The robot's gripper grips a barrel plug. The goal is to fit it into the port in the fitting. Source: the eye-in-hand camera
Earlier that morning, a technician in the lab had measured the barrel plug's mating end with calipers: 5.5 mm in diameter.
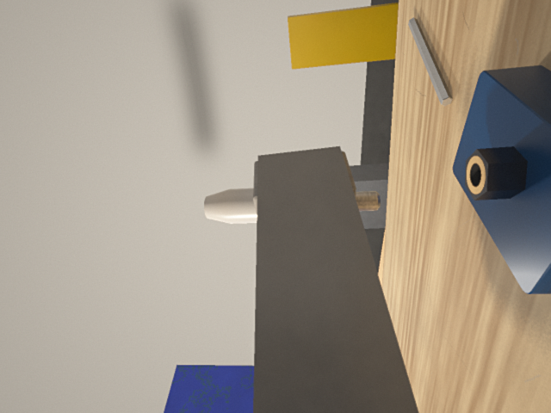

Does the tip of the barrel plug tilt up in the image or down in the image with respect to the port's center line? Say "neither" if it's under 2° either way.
neither
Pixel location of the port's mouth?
[475, 175]
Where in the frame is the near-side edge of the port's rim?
[481, 174]
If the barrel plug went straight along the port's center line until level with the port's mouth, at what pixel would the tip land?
[467, 196]
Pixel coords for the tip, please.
[379, 200]
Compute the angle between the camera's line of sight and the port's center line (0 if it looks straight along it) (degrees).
65°
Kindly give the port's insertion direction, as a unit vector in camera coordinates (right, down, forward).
[0.99, -0.05, -0.12]
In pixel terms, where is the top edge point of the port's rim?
[475, 163]
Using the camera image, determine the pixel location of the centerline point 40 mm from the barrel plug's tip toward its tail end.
[239, 205]
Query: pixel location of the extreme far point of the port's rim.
[469, 175]
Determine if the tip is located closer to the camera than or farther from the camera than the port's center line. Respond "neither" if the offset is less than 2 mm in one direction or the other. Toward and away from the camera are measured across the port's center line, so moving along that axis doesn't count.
Farther
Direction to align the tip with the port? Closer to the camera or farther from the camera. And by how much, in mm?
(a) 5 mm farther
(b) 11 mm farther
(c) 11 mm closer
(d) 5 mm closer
d
